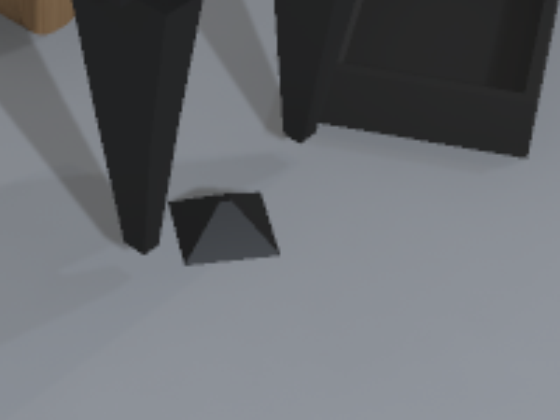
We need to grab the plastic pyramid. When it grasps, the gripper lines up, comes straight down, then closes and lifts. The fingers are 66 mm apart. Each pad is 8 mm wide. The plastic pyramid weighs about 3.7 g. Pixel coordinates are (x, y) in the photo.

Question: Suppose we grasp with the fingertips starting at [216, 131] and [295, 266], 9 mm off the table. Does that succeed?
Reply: No
